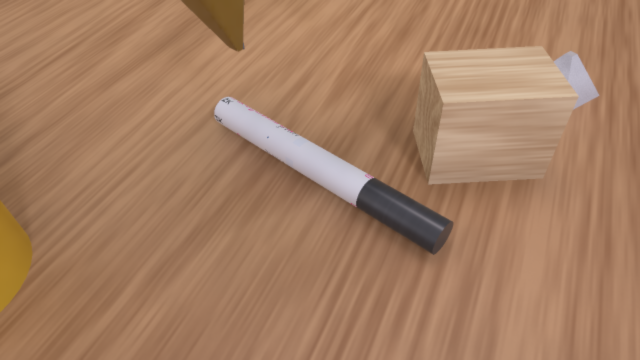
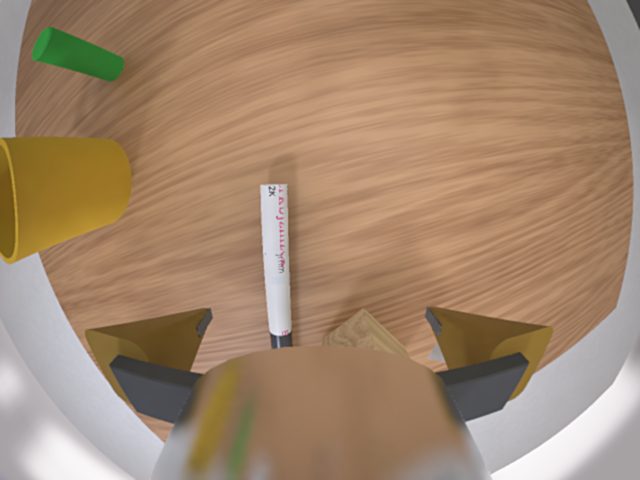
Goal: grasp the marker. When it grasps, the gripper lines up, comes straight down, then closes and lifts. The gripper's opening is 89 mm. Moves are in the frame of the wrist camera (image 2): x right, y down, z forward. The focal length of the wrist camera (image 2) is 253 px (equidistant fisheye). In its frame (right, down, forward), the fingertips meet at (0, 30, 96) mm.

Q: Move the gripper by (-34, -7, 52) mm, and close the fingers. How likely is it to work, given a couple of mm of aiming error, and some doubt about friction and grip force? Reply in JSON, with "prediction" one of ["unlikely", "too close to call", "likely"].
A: {"prediction": "unlikely"}

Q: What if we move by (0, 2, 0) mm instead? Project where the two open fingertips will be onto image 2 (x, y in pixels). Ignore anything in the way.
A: (212, 317) and (425, 316)

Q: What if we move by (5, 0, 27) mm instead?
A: (241, 299) and (413, 297)
